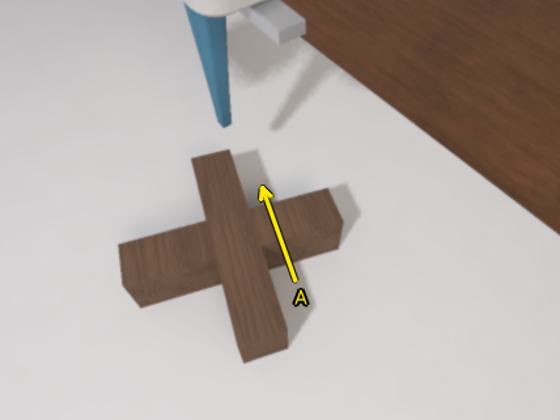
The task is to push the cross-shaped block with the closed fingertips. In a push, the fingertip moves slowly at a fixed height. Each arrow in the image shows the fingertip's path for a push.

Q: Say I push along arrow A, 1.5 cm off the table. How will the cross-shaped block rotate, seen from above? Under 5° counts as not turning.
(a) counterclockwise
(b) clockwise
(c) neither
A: a
